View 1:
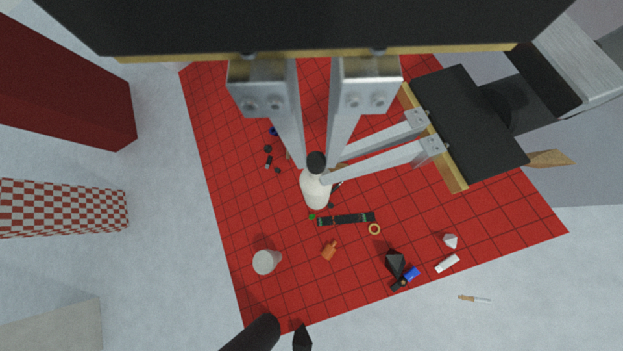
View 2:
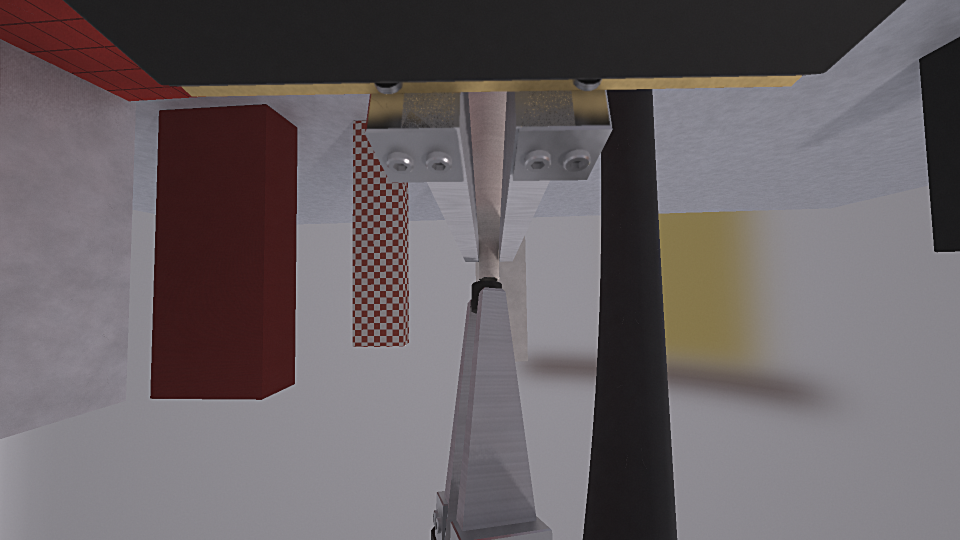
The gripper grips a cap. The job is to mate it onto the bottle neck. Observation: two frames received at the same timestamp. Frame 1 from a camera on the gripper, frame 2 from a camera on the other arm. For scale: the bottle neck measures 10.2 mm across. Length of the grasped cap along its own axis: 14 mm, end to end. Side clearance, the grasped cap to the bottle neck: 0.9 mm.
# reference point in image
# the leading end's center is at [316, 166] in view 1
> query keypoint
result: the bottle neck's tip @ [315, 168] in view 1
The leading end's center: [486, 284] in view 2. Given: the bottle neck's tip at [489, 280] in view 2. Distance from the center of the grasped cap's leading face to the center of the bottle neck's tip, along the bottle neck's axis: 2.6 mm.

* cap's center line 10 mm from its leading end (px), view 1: [316, 161]
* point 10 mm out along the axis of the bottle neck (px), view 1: [315, 164]
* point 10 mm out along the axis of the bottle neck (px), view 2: [489, 299]
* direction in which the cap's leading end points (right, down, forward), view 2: [0.00, -0.95, 0.32]
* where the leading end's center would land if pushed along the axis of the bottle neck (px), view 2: [486, 279]
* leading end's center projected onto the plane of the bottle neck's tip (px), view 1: [316, 167]

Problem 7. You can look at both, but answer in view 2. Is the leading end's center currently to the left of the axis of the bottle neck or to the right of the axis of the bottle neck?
left

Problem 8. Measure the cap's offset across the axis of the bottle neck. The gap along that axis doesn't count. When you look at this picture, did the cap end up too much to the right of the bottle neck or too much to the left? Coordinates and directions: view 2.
left

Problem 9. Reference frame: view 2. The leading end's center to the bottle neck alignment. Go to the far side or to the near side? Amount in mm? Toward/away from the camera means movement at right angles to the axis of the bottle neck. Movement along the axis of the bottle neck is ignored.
1.0 mm to the far side
